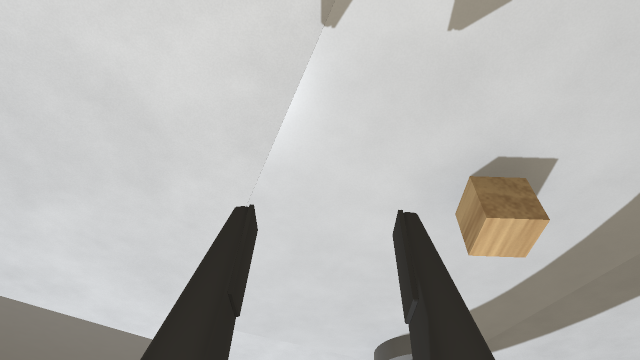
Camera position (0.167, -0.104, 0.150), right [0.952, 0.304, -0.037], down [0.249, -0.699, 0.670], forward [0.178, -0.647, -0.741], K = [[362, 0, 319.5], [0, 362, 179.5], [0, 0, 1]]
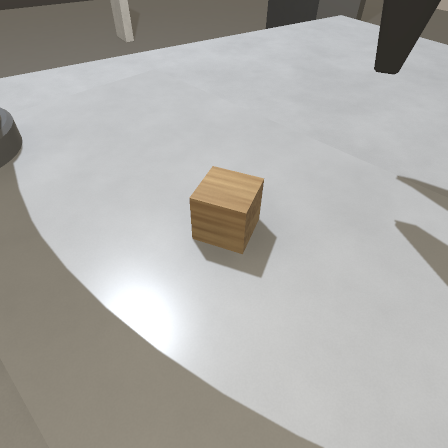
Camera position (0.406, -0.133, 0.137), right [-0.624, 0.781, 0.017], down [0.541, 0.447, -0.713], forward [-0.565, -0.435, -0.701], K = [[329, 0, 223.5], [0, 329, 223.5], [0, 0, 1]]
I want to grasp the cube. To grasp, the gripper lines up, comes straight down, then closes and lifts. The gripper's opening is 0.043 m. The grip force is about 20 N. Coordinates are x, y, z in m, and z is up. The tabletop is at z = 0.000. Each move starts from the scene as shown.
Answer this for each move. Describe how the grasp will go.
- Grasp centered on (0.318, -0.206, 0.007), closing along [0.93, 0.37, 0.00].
A finger hits the cube on the way in.
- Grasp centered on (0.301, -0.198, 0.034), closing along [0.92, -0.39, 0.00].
The fingers miss it, and close on air.
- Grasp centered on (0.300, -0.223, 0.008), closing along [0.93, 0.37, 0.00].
It's held firmly, and lifts cleanly.
